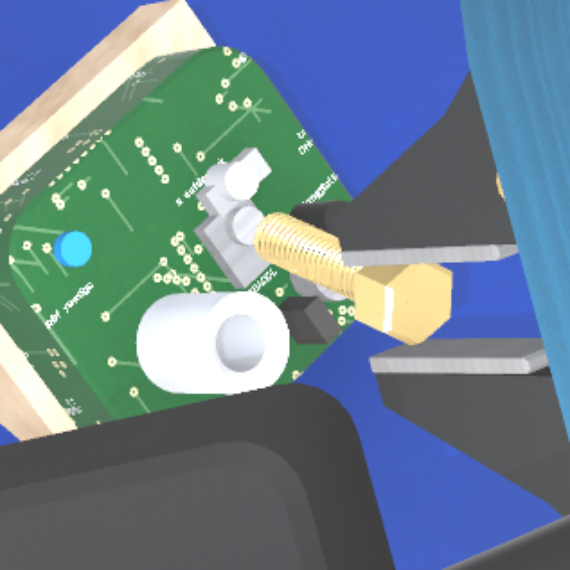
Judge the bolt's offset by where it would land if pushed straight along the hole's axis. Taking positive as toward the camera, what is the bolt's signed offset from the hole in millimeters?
+7 mm

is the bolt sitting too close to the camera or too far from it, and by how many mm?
too close to the camera, 7 mm

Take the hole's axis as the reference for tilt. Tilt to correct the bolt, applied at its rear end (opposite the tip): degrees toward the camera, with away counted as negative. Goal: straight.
6°

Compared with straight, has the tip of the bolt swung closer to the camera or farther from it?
closer

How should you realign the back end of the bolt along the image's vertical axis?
Tilt it up

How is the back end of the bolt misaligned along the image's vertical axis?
Tilted down

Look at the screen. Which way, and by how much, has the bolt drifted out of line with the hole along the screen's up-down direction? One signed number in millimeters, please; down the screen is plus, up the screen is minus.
-13 mm

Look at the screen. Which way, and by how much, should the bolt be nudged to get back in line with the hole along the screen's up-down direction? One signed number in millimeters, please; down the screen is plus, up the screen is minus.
+13 mm
